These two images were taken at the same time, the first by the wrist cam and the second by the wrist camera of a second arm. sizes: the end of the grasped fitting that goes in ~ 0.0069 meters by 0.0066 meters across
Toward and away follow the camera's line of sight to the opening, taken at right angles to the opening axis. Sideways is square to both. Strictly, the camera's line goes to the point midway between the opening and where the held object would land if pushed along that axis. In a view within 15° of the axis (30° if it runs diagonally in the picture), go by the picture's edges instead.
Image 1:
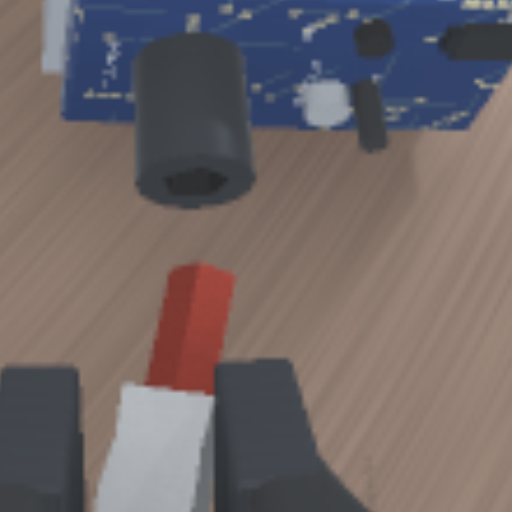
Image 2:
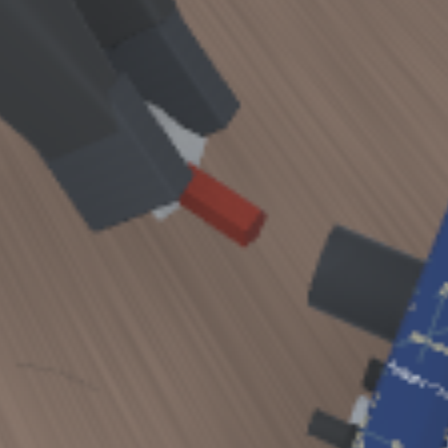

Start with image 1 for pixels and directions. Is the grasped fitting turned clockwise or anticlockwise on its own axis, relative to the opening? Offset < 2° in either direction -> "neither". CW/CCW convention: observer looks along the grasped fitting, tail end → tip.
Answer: Anticlockwise

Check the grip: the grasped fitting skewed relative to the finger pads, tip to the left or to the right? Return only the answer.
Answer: Right

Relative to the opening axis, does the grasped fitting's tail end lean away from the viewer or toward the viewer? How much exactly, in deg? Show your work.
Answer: If it were straight, the grasped fitting would be seen about 68° from end-on
It's seen about 67° from end-on
Its tail end leans 68 - 67 = 1° toward the viewer, so its tip points away from the viewer
=> Toward, 1°

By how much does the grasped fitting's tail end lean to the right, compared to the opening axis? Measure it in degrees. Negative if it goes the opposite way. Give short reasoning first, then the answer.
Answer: Tip at (204,275)
20 mm back along its center line: (167,453)
If it were straight, that would be at (213,457)
The difference has a component of 46.3 px to the left
At about 10.43 px/mm, that's 46.3 / 10.43 = 4.4 mm
Its tail end leans asin(4.4 / 20) = 13° that way, so its tip points to the right
=> -13

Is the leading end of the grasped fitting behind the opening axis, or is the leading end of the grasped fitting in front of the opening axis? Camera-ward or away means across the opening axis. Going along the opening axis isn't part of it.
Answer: In front

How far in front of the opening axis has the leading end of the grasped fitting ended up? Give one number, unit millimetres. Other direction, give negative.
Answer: 1.6

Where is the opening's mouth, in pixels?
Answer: (195,182)

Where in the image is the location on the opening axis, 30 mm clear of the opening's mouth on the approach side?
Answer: (209,442)

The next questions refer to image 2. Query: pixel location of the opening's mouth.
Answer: (322,264)

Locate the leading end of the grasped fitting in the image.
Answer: (255,228)

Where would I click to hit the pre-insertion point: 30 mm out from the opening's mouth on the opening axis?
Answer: (157,192)

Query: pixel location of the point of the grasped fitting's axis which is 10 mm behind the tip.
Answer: (207,195)

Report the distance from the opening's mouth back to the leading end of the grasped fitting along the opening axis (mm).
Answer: 12.0 mm

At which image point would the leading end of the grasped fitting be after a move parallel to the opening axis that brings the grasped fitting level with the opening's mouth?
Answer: (323,257)

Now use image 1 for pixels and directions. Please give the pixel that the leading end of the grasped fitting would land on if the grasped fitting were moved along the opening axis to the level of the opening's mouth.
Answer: (198,176)

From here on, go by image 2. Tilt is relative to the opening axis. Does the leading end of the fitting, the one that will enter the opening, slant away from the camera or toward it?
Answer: toward

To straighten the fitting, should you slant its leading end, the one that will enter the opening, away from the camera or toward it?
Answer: away
